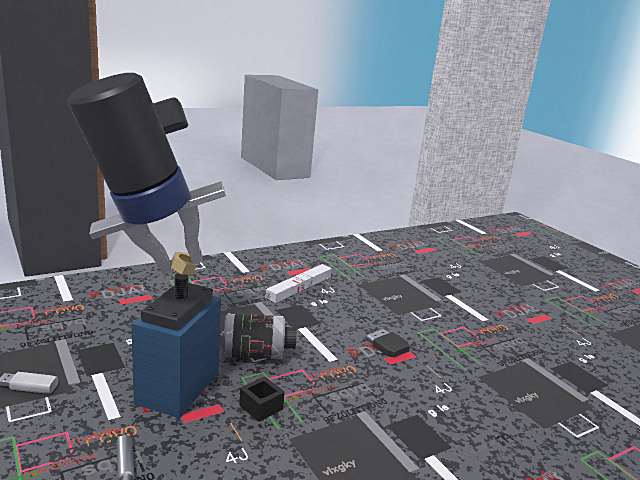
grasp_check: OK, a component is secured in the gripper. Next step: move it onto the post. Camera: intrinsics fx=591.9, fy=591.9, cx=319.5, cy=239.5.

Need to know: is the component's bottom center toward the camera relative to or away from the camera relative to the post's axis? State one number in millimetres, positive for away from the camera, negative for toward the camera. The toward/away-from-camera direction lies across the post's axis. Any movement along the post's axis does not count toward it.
0

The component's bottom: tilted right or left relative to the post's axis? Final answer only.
Left

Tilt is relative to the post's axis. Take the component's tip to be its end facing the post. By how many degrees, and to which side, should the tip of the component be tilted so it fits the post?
22° to the right
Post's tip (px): (181, 275)
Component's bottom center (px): (181, 268)
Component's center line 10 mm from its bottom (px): (186, 258)
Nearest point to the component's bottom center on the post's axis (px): (181, 268)
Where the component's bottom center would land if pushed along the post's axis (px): (181, 275)
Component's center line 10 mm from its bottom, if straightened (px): (181, 257)
